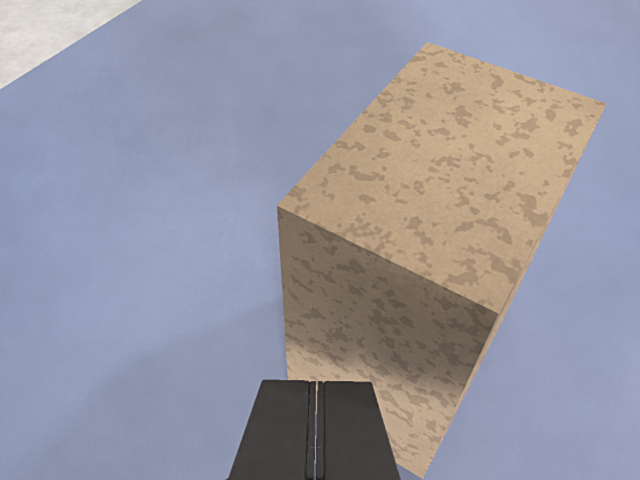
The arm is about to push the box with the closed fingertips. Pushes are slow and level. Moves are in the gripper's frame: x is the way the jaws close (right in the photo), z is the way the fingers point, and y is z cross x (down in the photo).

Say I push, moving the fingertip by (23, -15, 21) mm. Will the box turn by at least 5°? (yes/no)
yes
